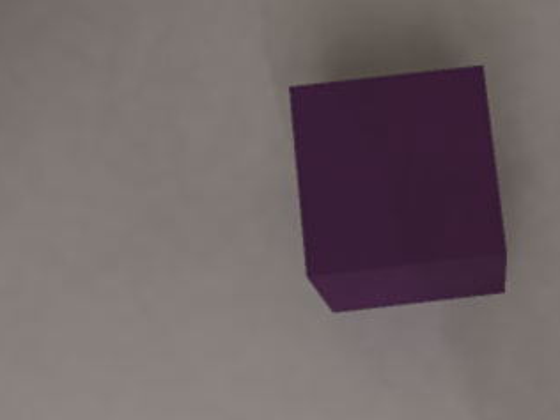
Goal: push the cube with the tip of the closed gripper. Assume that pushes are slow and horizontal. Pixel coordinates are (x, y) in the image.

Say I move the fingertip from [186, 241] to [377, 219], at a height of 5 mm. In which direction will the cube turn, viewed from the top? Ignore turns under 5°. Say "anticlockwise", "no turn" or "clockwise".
no turn
